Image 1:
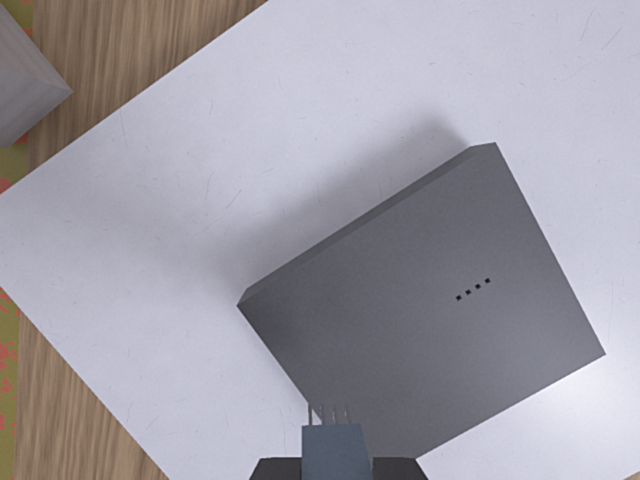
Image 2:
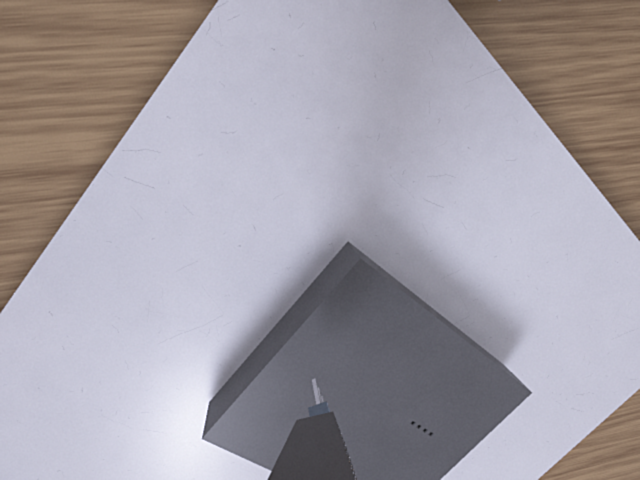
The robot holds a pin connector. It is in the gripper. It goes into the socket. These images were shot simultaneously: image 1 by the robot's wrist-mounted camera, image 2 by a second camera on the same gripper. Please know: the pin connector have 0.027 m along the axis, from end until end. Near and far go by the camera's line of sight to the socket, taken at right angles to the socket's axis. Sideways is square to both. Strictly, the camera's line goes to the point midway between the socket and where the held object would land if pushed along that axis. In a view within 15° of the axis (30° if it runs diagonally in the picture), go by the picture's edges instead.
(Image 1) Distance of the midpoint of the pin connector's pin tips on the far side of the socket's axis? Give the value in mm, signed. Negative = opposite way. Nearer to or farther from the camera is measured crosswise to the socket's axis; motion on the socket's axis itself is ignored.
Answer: 3.1
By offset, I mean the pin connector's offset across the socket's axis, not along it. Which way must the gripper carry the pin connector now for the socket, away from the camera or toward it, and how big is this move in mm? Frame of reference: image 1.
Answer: Toward the camera, 3.1 mm.
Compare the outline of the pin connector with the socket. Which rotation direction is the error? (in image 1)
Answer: Clockwise
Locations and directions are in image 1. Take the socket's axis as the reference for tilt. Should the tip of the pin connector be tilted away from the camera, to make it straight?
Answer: Yes
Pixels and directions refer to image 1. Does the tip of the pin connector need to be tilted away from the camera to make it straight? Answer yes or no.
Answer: yes
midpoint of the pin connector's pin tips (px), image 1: (327, 404)
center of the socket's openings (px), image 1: (473, 289)
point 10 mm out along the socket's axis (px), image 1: (495, 305)
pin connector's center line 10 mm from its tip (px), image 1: (332, 441)
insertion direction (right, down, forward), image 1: [-0.02, -0.19, 0.98]
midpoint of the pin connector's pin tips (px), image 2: (319, 393)
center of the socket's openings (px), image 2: (422, 428)
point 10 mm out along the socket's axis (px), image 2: (439, 461)
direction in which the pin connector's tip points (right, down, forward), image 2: [-0.16, -0.35, 0.92]
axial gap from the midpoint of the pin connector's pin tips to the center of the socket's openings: 11.2 mm
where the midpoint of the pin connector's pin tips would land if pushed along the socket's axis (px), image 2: (312, 359)
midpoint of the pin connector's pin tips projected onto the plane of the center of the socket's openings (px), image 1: (326, 374)
